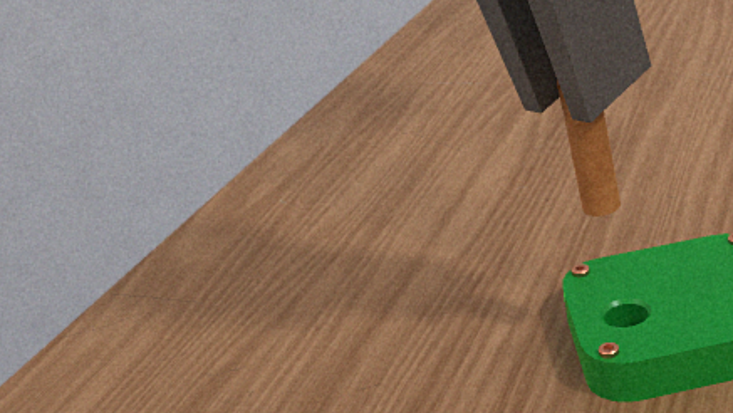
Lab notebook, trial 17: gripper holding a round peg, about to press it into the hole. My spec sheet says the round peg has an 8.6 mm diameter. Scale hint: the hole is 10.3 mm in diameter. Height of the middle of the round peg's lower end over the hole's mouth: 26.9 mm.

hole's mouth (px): (625, 312)
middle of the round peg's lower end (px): (601, 206)
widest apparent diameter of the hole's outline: 44 px
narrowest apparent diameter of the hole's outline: 24 px
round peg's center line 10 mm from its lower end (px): (593, 166)
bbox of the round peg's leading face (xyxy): [582, 197, 620, 216]
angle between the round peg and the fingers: 11.3°
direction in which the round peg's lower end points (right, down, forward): [0.15, 0.86, 0.50]
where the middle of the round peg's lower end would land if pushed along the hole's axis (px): (615, 308)
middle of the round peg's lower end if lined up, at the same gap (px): (612, 210)

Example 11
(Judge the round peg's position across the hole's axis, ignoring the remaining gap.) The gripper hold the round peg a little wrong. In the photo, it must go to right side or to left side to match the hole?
Right side

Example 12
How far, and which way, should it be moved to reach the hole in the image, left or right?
2 mm right

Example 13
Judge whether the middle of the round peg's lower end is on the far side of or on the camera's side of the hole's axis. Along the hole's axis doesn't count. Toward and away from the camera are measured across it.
far side

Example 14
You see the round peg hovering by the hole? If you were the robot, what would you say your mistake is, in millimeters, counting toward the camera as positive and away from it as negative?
-2 mm
